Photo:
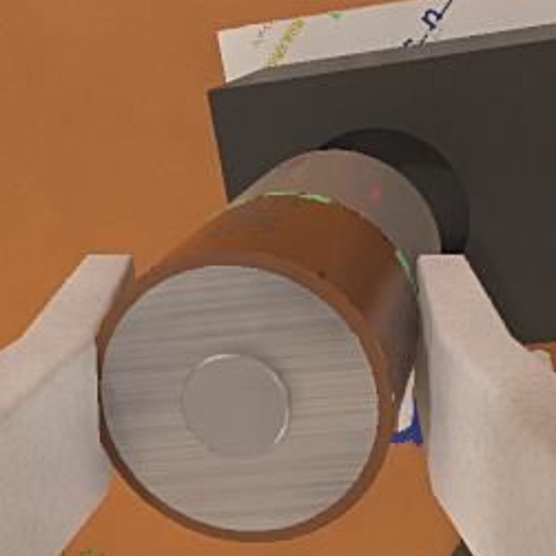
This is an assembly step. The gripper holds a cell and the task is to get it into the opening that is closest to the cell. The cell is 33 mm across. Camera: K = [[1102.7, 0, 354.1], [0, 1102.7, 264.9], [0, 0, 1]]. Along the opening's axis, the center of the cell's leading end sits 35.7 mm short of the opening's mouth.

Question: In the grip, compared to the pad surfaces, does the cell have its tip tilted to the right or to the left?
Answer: Right
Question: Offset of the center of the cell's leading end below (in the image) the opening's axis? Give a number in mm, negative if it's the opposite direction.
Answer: -2.7
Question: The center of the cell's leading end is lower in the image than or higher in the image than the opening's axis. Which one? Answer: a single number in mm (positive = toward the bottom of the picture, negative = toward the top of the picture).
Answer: -2.7
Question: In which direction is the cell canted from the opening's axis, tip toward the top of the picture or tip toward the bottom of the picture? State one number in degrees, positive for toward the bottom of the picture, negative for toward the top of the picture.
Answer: 0
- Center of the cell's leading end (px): x=336, y=253
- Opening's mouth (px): x=377, y=219
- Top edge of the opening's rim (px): x=378, y=127
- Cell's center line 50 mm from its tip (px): x=261, y=365
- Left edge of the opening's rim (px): x=287, y=216
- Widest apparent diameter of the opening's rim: 184 px
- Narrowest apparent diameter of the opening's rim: 176 px
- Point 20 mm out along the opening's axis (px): x=361, y=245
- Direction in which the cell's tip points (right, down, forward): [0.15, -0.26, 0.95]
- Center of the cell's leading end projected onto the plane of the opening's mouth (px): x=368, y=205
